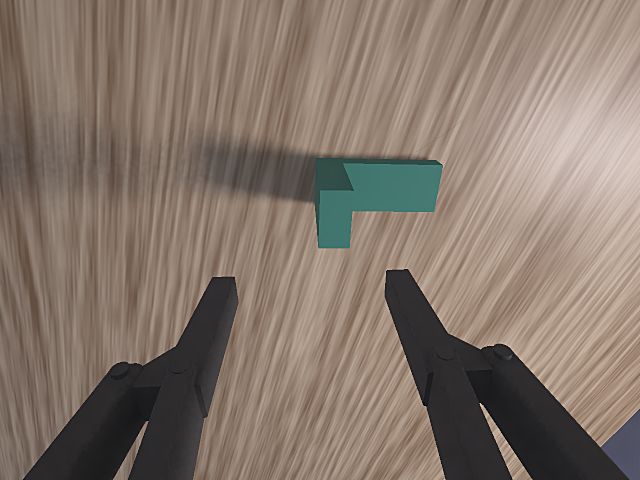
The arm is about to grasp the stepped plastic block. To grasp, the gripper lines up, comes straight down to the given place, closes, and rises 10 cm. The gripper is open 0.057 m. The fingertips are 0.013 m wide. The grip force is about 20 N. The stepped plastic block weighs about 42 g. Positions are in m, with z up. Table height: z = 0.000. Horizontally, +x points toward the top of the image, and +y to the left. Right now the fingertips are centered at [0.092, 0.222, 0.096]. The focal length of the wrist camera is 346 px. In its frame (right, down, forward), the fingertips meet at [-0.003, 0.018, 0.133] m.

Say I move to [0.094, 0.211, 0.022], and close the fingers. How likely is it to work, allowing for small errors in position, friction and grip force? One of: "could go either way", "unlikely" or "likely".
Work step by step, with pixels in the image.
Open fingertips: [277, 212] and [376, 209]
Their height above the table: 0.022 m
Way in: clear.
The fingers overlap it by 0.038 m from their tips.
Width at the pads: 0.015 m
Once gripped, the pads press on it head-on.
Weight: about 42 g
Center of mass: [357, 192], 0.019 m horizontally from the middle of where it's gripped
The pads can hold that.
Answer: likely

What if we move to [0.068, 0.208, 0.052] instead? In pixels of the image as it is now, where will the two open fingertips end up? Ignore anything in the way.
[282, 279] and [390, 275]

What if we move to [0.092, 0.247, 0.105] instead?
[160, 307] and [321, 300]
